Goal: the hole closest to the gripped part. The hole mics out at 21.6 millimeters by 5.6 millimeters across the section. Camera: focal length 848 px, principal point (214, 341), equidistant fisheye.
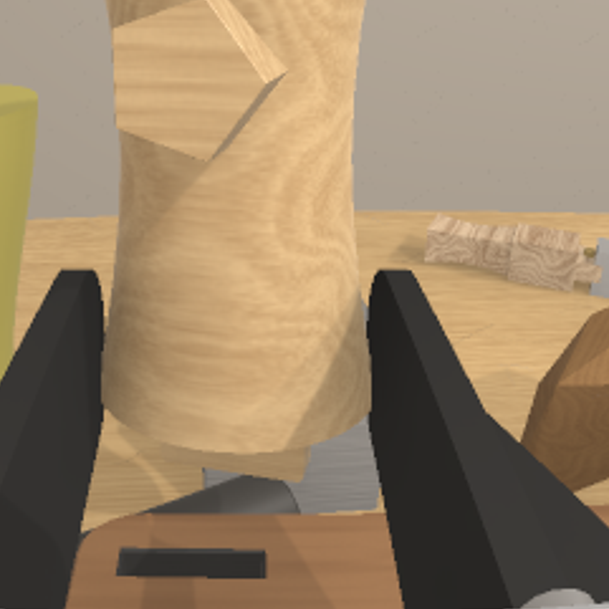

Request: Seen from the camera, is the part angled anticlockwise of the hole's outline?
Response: No

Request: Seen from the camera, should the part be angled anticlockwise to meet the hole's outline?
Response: Yes

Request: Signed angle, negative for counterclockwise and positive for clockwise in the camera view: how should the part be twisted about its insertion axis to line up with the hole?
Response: -15°

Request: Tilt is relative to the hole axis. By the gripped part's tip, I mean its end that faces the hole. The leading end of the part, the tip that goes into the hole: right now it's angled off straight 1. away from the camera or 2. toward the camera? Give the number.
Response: 2

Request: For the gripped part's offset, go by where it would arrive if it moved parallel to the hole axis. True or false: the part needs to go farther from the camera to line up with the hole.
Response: False

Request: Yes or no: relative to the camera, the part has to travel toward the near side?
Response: Yes

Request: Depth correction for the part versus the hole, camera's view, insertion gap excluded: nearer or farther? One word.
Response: nearer

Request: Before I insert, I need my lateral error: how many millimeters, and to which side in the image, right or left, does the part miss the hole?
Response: 6.7 mm, right

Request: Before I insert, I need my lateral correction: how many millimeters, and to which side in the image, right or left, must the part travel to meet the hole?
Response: 6.7 mm, left

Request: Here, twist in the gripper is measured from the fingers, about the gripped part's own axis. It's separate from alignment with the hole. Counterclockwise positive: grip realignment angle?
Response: +15°

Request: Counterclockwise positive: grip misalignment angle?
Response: -15°
